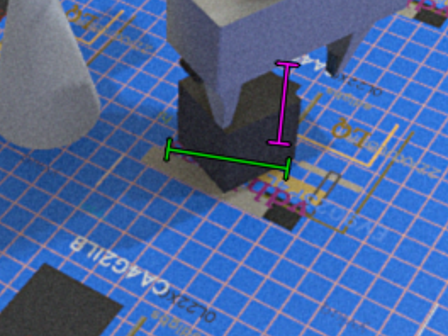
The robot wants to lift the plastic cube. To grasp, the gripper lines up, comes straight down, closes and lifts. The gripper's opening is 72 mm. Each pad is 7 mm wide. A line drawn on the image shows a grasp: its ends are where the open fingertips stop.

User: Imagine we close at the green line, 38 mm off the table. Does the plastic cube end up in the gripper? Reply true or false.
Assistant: false
